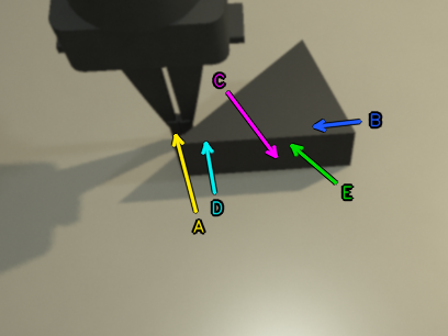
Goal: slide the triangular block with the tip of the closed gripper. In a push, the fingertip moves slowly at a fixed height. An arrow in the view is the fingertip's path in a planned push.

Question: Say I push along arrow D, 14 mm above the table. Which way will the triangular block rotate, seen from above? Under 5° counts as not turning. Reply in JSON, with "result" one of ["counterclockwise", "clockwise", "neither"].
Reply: {"result": "clockwise"}
